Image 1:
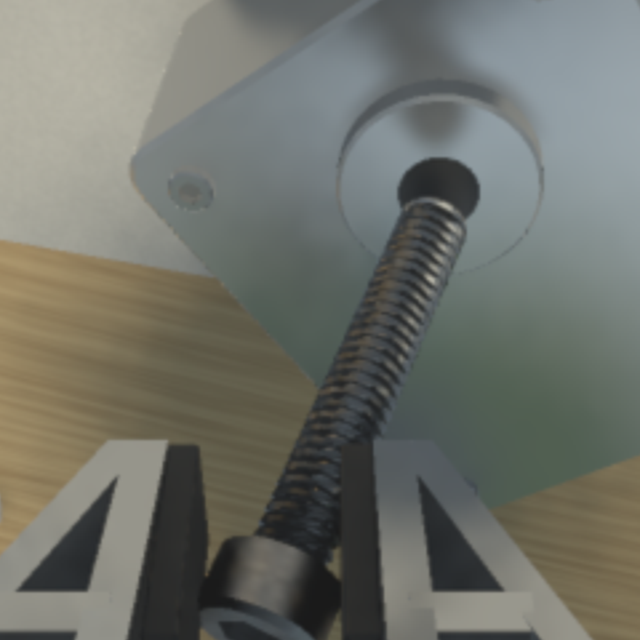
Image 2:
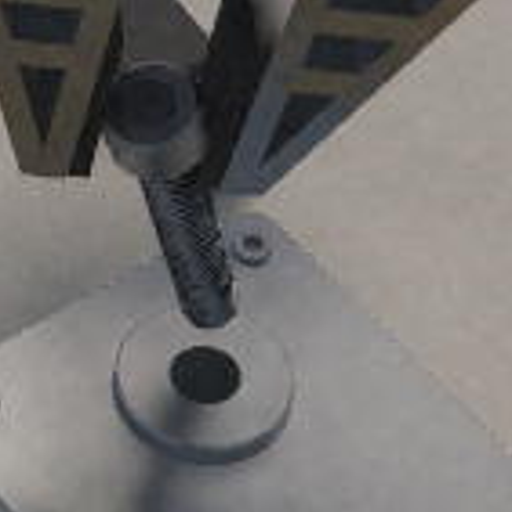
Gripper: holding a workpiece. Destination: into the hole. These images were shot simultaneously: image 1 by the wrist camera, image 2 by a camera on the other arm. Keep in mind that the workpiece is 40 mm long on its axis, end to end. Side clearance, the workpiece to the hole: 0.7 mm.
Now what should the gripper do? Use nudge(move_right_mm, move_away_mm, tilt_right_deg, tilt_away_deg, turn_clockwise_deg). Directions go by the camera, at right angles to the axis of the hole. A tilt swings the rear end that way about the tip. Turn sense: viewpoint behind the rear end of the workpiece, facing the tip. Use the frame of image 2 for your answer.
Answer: nudge(1.0, -2.5, 12, 14, 0)
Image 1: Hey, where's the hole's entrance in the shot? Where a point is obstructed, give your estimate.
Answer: (438, 193)
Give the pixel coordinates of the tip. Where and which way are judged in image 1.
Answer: (434, 222)
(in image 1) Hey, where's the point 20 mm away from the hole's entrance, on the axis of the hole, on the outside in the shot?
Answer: (432, 339)
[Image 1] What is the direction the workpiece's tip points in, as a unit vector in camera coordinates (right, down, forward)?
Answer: [0.35, -0.82, 0.45]
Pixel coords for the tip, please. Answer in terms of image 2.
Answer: (210, 304)
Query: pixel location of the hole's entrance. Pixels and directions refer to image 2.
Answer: (205, 374)
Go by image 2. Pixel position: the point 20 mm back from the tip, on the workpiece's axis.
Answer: (182, 212)
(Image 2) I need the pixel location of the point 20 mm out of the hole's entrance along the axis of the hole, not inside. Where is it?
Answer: (231, 253)
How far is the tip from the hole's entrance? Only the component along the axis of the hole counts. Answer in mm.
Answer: 8 mm
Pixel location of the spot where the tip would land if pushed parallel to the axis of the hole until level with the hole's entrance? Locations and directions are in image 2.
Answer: (200, 353)
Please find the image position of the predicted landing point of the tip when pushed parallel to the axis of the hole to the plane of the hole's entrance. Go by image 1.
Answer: (437, 167)
